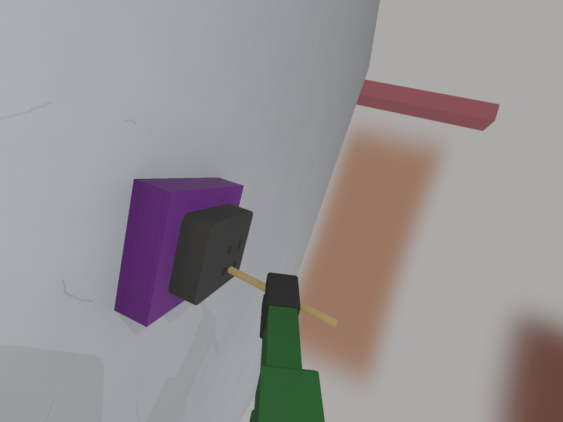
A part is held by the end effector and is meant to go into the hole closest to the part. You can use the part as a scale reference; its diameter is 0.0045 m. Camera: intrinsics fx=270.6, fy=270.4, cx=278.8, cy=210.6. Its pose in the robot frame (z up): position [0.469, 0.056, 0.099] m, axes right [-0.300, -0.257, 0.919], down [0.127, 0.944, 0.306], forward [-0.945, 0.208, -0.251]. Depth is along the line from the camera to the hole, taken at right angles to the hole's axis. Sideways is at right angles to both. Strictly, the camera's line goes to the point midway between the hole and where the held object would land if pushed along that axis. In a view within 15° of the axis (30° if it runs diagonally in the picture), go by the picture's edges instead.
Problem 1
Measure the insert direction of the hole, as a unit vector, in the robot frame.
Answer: [0.00, 0.00, -1.00]
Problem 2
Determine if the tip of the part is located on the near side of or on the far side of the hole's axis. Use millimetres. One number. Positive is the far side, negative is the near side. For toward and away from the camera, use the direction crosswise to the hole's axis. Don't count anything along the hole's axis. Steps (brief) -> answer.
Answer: Tip at [230, 269], hole at [224, 271]
Gap along the axis ≈ 2.1 mm
Pushed straight in, it lands at [227, 268]
Its miss has a component of 1.2 px to the far side
Scale that way ≈ 0.57 px/mm
Offset = 1.2 / 0.57 = 2.1 mm
Answer: +2.1
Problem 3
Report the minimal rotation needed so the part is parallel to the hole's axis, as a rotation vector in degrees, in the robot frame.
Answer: [-1, -11, 0]
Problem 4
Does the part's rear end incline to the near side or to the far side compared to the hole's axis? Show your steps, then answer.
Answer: If it were straight, the part would be seen about 70° from end-on
It's seen about 60° from end-on
Its rear end leans 70 - 60 = 10° to the near side, so its tip points to the far side
Answer: Near side
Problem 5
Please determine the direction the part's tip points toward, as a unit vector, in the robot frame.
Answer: [-0.19, 0.02, -0.98]
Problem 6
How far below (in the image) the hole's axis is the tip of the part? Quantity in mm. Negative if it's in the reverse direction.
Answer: -2.4
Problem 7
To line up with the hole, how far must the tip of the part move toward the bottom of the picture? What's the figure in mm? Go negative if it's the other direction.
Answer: +2.4
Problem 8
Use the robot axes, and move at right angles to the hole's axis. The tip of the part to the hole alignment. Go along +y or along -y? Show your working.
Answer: Move toward the bottom of the picture ≈ 2.4 mm, along [0.48, 0.88, 0.00]
Move to the far side ≈ -2.1 mm, along [-0.88, 0.48, 0.00]
y: 2.4 × 0.88 + -2.1 × 0.48 = 1.1 mm
Answer: +y
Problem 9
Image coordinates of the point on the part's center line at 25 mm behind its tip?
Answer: [263, 286]
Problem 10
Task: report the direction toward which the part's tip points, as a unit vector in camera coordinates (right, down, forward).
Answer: [-0.85, -0.31, 0.43]
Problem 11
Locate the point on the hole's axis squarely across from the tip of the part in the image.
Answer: [227, 272]
